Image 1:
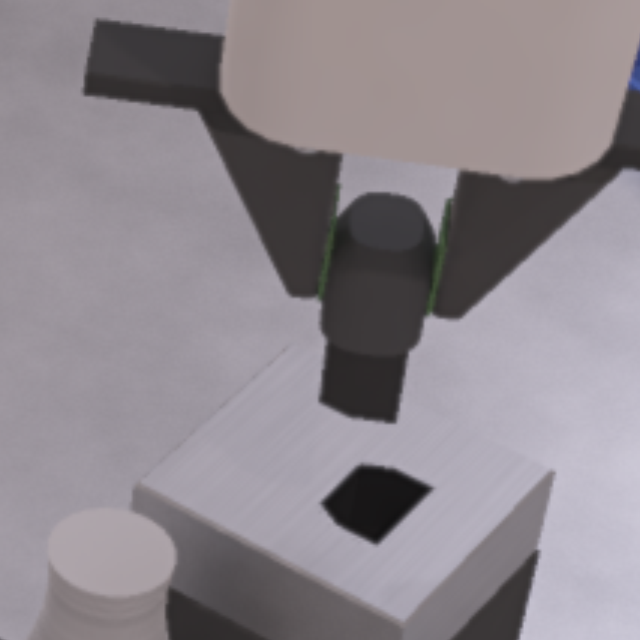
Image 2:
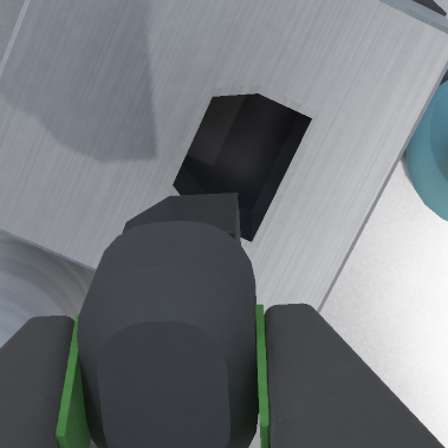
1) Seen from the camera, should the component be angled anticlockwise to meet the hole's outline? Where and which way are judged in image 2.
No
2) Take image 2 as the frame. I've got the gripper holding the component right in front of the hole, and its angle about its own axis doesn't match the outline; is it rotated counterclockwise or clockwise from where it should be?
It's rotated 28° counterclockwise from where it should be.
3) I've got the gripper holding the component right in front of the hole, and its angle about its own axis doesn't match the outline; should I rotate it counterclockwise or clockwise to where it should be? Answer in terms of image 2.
Rotate it 28° clockwise.
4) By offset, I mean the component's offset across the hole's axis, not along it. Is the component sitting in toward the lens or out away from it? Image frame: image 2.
out
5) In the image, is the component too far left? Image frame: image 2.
Yes
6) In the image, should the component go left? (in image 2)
No
